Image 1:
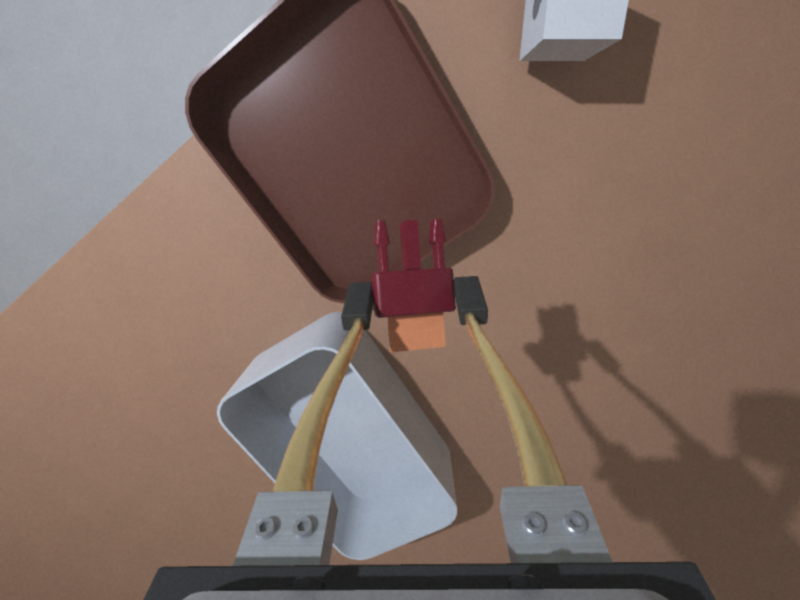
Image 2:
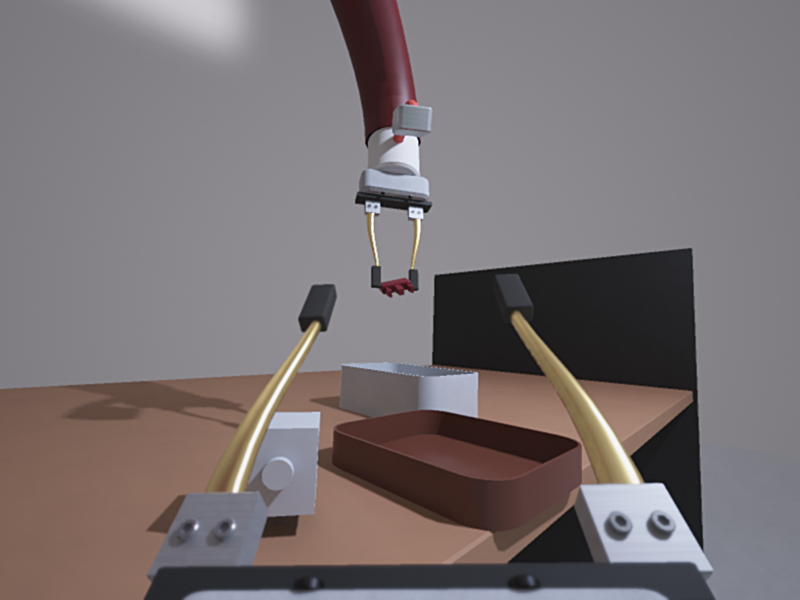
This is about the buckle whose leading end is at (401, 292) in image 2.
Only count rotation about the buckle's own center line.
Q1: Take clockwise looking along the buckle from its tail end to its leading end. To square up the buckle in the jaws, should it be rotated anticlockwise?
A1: yes
